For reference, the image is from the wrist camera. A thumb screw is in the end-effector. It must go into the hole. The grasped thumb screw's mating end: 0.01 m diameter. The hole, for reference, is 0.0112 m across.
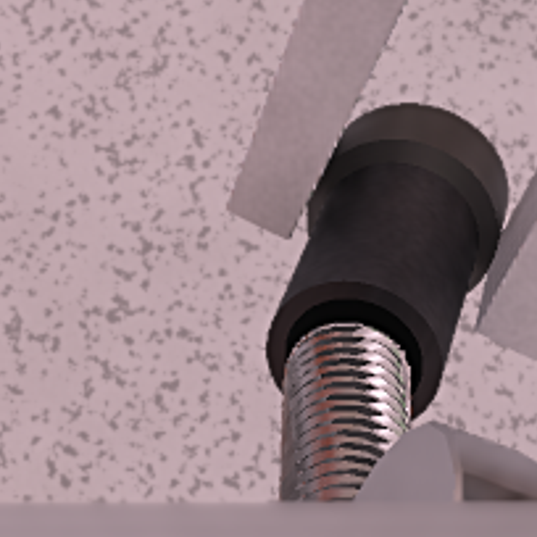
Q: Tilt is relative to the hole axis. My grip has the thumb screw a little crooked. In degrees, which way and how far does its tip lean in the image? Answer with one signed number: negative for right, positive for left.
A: 11°
